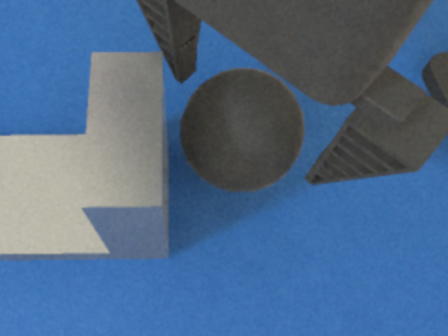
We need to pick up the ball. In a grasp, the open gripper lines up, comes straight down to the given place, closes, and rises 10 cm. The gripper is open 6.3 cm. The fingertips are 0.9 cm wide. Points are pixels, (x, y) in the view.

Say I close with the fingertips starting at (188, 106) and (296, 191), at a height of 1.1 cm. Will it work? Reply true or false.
true
